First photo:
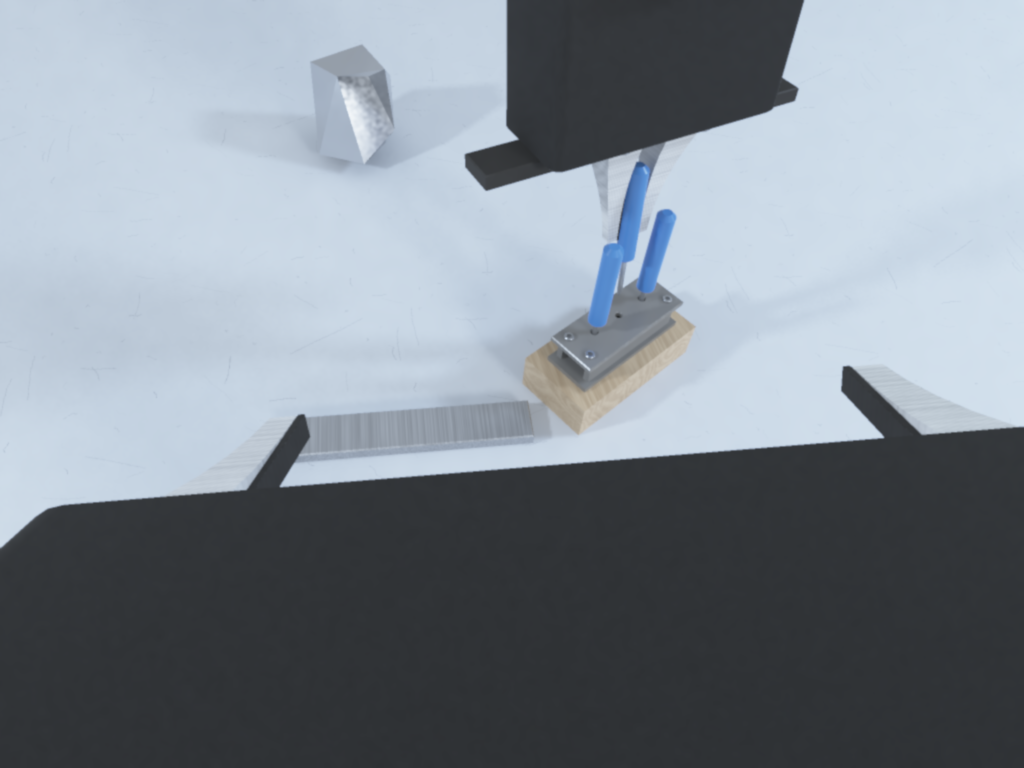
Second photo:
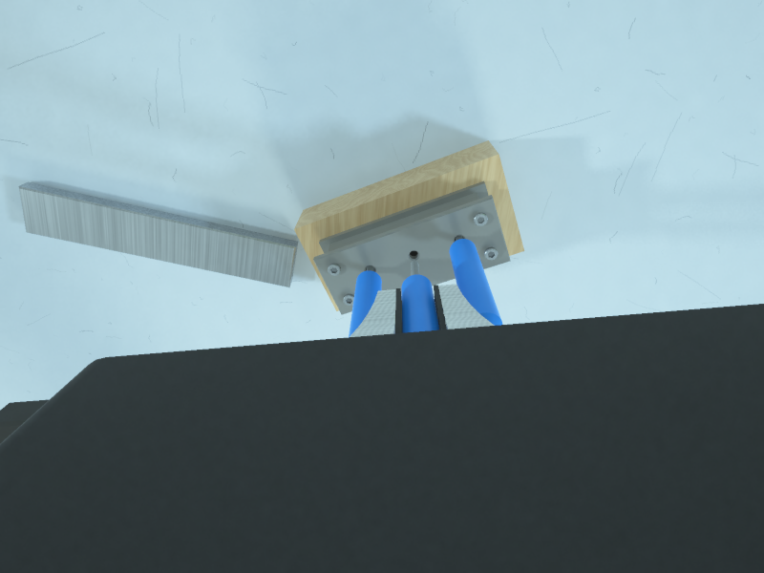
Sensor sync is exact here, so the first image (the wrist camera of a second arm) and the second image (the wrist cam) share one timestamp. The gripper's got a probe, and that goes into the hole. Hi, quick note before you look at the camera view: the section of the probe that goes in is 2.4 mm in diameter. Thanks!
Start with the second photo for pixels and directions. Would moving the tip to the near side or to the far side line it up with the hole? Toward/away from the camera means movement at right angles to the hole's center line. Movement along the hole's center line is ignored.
Far side
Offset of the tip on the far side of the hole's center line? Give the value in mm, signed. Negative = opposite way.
-3
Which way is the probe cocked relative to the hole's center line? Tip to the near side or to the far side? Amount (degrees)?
Far side, 7°
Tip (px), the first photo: (618, 295)
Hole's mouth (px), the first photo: (618, 314)
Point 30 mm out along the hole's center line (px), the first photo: (631, 267)
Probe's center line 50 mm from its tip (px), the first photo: (633, 199)
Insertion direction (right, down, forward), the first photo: [-0.06, 0.58, 0.82]
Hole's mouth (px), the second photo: (413, 255)
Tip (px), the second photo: (414, 260)
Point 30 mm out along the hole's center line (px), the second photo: (417, 303)
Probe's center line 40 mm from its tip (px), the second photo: (419, 319)
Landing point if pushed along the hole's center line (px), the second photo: (412, 247)
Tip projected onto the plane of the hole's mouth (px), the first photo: (614, 310)
